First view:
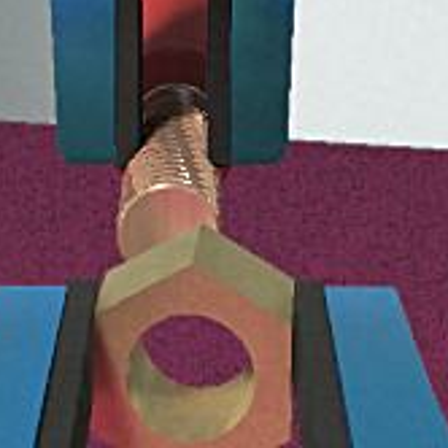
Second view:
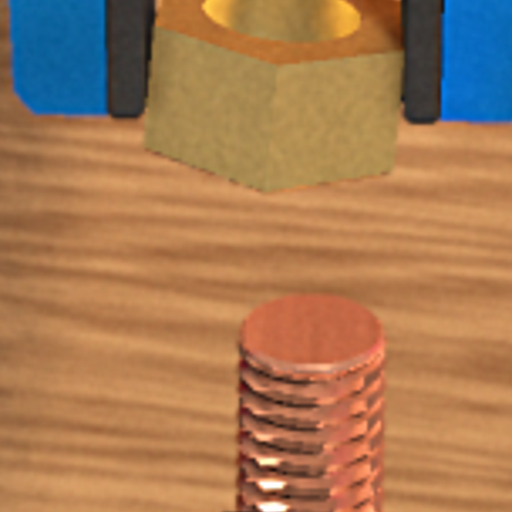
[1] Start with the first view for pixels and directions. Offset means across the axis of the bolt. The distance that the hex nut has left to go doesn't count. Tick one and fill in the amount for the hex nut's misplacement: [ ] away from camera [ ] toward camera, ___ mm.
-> Away from camera, 2.8 mm
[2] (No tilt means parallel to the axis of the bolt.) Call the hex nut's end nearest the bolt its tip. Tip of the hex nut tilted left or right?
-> Right
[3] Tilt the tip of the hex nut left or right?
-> Left
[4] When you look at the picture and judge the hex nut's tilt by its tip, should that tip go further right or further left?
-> The tip should go further left.
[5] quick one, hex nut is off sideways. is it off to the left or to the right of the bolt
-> to the right
